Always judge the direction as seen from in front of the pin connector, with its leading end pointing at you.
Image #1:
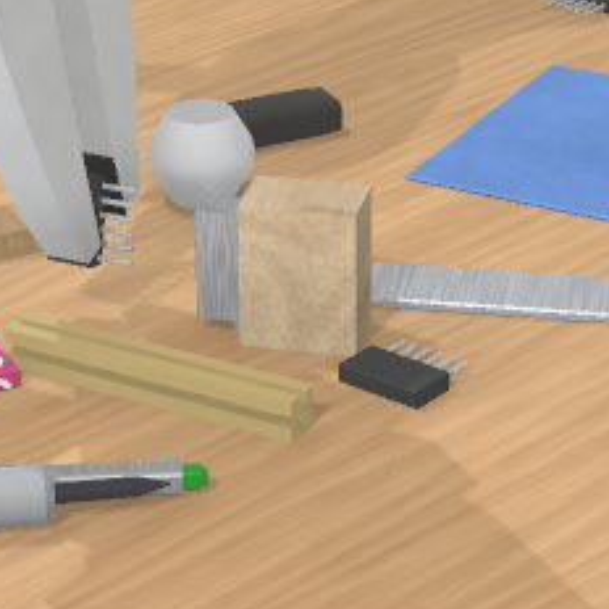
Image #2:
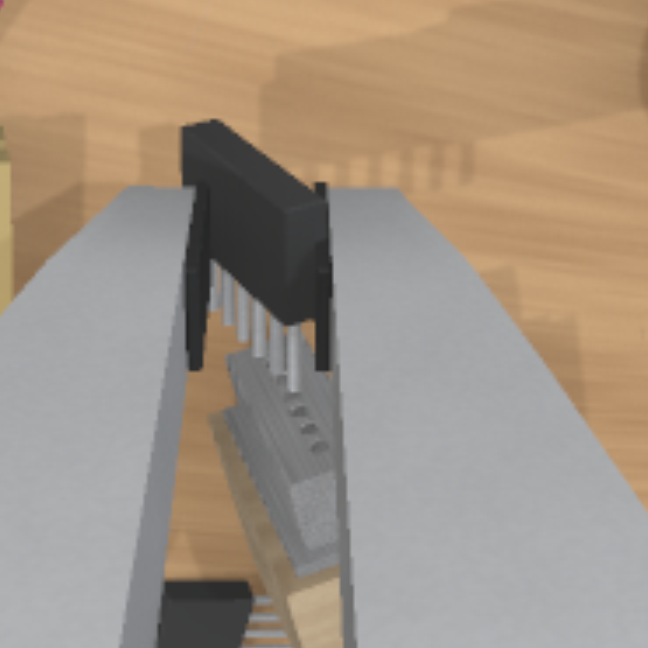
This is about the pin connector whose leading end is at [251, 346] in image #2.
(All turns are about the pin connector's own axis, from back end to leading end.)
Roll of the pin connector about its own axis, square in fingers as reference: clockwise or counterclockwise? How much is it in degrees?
clockwise, 30°
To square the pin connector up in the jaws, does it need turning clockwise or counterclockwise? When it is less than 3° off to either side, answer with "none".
counterclockwise
